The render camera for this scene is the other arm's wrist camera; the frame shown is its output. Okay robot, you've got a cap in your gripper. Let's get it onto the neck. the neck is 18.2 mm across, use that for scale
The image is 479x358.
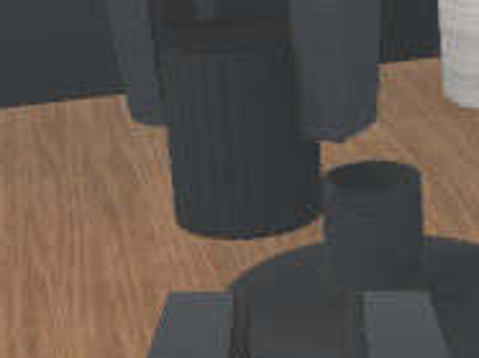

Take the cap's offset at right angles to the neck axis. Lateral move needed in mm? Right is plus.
21.0 mm
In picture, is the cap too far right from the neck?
No
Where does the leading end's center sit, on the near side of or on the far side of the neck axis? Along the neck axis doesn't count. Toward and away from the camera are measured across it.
Near side
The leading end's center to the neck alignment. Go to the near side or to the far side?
Far side
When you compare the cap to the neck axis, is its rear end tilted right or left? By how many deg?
1° right
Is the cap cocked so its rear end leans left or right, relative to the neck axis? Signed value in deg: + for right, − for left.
1
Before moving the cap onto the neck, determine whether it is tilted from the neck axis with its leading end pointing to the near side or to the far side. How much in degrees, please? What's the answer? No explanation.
1° to the far side
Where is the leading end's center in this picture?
(249, 212)
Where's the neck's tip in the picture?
(370, 175)
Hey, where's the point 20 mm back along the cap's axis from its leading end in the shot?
(240, 95)
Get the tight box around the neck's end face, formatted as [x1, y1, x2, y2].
[319, 159, 420, 192]
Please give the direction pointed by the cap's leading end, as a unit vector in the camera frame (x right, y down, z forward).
[0.06, 0.96, 0.27]
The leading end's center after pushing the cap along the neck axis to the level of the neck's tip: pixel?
(250, 231)
